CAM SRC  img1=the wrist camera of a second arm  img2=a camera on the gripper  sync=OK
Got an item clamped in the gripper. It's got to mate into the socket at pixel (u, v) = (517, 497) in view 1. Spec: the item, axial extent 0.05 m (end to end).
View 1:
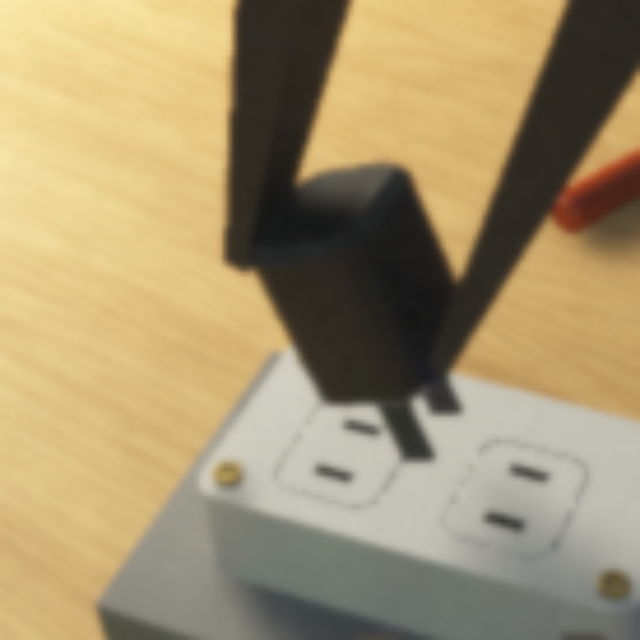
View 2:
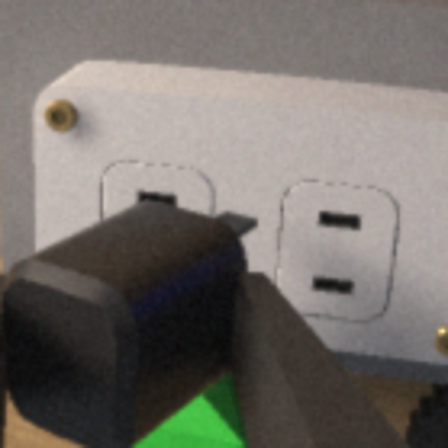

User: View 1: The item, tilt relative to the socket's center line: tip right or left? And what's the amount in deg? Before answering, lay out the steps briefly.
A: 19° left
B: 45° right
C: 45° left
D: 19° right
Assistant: Tip at (434, 437)
50 mm back along its center line: (323, 204)
If it were straight, that would be at (424, 208)
The difference has a component of 103.3 px left
At about 6.27 px/mm, that's 103.3 / 6.27 = 16.5 mm
Its rear end leans asin(16.5 / 50) = 19° that way, so its tip points right
Answer: D

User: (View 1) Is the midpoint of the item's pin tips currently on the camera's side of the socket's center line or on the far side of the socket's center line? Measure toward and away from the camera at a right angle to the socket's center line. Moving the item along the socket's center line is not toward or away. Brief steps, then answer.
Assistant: View 1: tip at (434, 437), socket at (517, 497)
View 2: tip at (240, 252), socket at (336, 253)
Let g be the gap along the axis, d the offset away from view 1's camera, and s the offset to the right in view 1
s ≈ -14.6 mm
In view 1 it looks 10.4 mm out along the axis: 0.69 g + 0.72 d + 0.03 s = 10.4
In view 2 it looks 2.9 mm out along the axis: 0.39 g - 0.82 d - 0.41 s = 2.9
Solving: g = 7.9 mm, d = 7.5 mm
Answer: Far side

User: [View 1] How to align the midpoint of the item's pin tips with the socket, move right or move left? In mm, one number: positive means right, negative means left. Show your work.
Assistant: Tip at (434, 437), socket at (517, 497)
Gap along the axis ≈ 7.8 mm
Pushed straight in, it lands at (435, 468)
Its miss has a component of 80.7 px left
Scale that way ≈ 5.54 px/mm
Offset = 80.7 / 5.54 = 14.6 mm
Answer: 14.6

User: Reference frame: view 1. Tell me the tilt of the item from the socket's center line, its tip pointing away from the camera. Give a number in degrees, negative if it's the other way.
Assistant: -8

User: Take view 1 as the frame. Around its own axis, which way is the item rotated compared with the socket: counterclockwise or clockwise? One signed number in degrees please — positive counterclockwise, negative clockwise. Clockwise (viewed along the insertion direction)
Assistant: 0
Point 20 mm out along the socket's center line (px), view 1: (517, 414)
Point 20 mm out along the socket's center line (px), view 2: (327, 300)
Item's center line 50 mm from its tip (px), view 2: (58, 365)
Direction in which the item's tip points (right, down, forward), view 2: [0.63, -0.33, 0.70]
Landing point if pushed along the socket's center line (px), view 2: (247, 235)

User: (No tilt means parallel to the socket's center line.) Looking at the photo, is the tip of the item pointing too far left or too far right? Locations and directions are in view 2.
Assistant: It's pointing too far right.

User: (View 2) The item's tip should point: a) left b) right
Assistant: a
